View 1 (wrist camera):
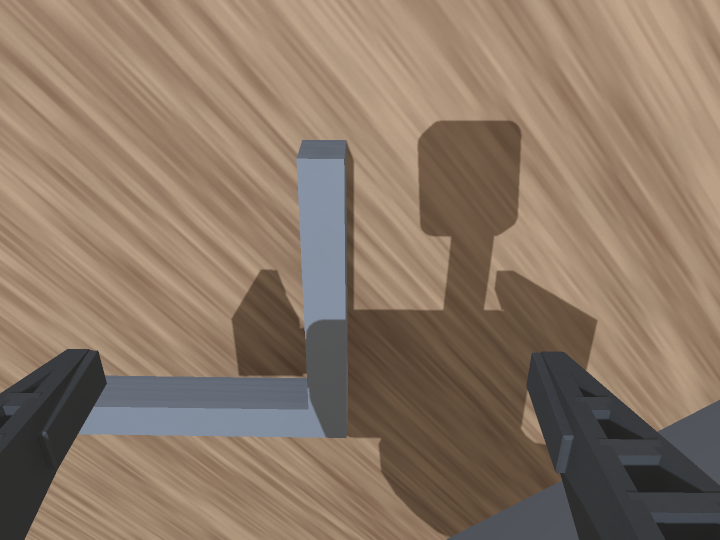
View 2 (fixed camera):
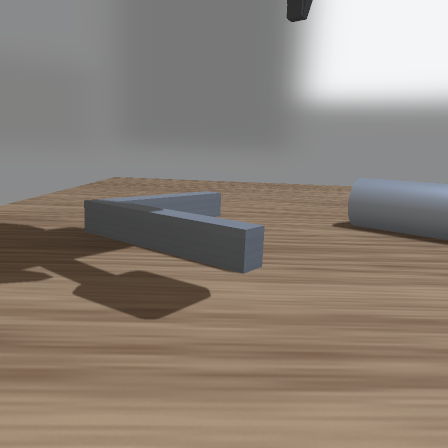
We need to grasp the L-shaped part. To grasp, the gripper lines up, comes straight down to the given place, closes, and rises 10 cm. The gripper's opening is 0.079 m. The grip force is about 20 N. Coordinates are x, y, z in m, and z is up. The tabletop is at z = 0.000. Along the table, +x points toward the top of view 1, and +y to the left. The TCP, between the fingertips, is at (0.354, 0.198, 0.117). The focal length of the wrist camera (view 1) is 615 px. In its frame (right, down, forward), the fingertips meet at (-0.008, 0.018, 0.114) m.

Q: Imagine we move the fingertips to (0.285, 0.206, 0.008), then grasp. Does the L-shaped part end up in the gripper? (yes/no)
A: yes

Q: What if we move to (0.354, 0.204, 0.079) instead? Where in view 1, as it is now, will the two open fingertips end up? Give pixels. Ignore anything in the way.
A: (135, 267) and (464, 268)

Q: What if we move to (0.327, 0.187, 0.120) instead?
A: (178, 482) and (569, 486)
